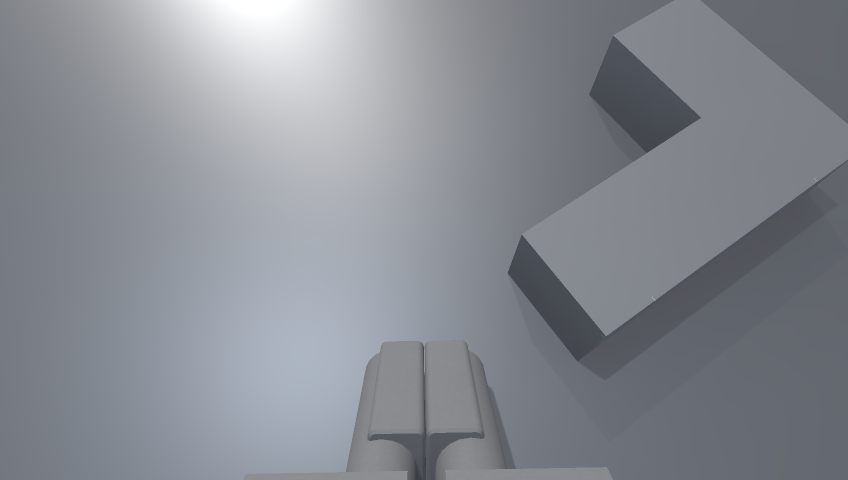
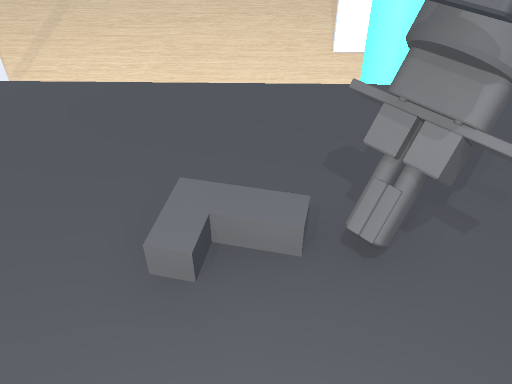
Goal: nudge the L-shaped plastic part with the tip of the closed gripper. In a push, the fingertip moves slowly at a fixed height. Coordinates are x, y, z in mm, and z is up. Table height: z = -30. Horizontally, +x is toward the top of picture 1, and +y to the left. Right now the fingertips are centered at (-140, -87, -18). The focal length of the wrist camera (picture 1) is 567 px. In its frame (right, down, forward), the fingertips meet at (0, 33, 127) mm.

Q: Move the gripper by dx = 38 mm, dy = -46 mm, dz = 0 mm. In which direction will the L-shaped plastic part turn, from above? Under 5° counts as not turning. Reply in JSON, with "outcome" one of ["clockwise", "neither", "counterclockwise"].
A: {"outcome": "neither"}
